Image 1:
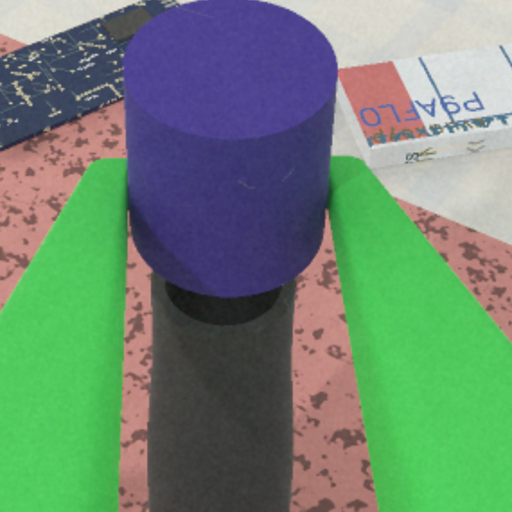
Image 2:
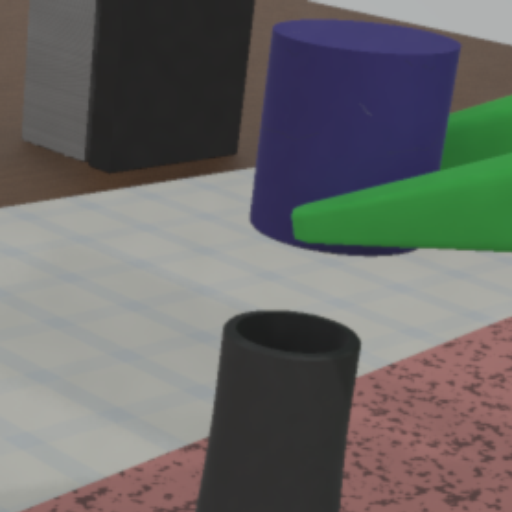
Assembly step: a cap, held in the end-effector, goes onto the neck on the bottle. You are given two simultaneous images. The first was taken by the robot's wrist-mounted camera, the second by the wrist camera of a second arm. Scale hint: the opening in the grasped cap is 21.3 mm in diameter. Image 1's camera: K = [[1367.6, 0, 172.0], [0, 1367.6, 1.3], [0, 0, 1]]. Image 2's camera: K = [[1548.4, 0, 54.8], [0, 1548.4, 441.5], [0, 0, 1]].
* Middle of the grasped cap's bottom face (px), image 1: (227, 221)
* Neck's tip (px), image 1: (223, 277)
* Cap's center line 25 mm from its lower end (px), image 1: (229, 73)
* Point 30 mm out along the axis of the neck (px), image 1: (226, 116)
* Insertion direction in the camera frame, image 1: [0.01, 0.78, 0.62]
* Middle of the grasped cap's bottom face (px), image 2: (337, 229)
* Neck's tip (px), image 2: (292, 332)
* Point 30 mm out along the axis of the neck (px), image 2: (321, 124)
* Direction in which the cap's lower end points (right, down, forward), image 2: [-0.07, 0.91, 0.41]
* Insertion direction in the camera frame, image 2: [-0.07, 0.91, 0.41]
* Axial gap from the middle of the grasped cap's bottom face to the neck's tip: 0.0158 m
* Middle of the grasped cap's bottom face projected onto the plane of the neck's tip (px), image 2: (322, 336)
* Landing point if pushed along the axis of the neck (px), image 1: (225, 302)
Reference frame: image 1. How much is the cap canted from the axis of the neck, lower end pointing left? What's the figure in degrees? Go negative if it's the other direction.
0.0
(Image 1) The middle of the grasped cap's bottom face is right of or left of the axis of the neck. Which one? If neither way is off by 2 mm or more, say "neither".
neither
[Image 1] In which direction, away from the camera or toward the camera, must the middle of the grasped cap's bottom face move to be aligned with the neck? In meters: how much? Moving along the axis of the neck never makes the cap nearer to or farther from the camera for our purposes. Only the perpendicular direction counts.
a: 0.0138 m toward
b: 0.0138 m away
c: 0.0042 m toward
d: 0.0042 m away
d
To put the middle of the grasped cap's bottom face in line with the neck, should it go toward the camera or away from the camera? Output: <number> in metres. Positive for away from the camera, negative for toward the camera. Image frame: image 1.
0.0042
